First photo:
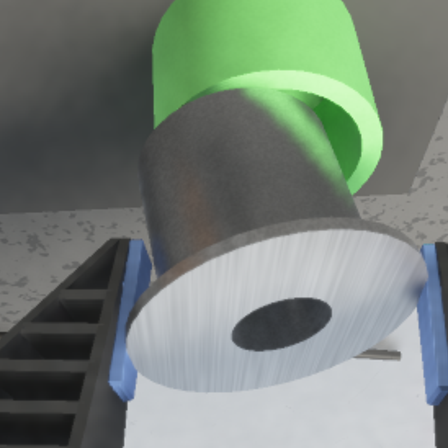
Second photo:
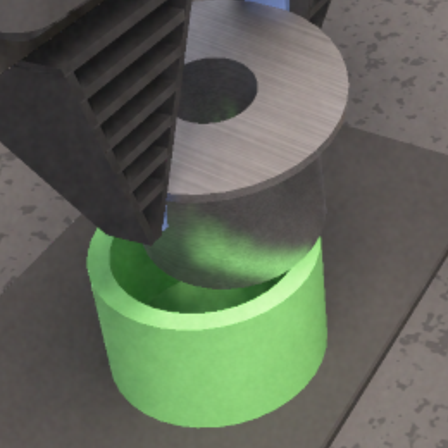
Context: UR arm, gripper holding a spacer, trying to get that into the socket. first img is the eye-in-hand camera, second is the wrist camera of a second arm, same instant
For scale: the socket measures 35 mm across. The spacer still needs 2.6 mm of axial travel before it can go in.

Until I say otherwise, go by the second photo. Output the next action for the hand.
Swing the spacer's rear end 2.5° right and 7.6° farther from the camera, pivoting on its leading end. Move the spacer 6 mm left and 4 mm closer to the camera. Then slide it straight in.
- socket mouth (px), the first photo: (270, 161)
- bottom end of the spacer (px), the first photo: (234, 165)
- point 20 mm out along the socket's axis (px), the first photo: (283, 250)
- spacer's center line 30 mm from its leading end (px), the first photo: (275, 304)
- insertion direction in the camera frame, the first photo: [-0.12, -0.87, 0.48]
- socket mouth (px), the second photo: (206, 245)
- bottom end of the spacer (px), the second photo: (234, 215)
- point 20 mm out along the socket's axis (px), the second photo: (194, 164)
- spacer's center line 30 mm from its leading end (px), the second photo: (213, 105)
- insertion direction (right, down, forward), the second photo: [-0.07, 0.77, 0.63]
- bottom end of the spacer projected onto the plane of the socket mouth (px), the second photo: (235, 224)
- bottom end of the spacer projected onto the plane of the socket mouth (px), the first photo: (233, 155)
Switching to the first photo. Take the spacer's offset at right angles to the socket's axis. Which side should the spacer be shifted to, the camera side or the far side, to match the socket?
The far side, 3 mm.
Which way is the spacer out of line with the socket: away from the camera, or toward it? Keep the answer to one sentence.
It is out of line toward the camera.
